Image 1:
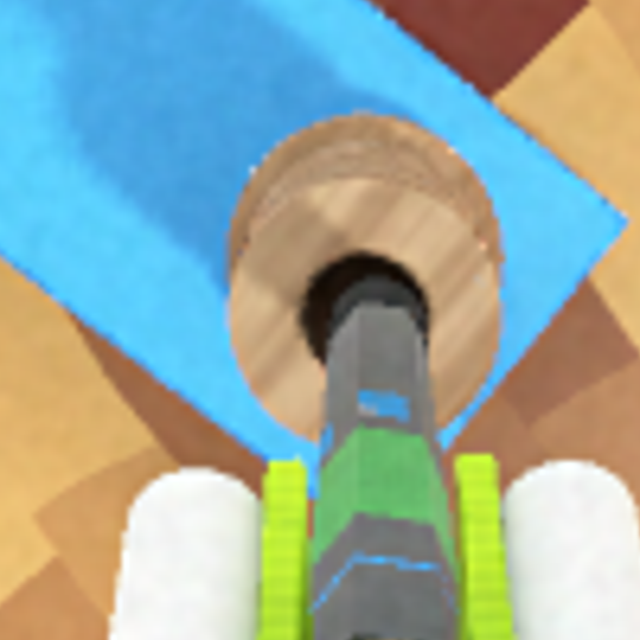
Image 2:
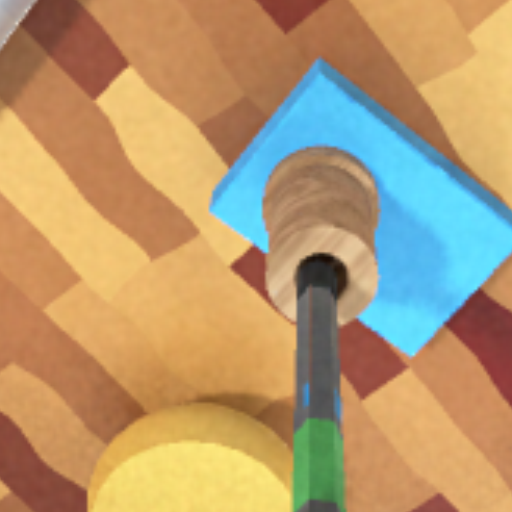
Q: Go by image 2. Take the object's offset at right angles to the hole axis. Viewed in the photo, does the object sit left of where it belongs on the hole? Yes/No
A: Yes
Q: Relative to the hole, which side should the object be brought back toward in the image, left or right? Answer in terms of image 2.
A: Right
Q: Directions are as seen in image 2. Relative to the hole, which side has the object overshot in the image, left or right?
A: Left
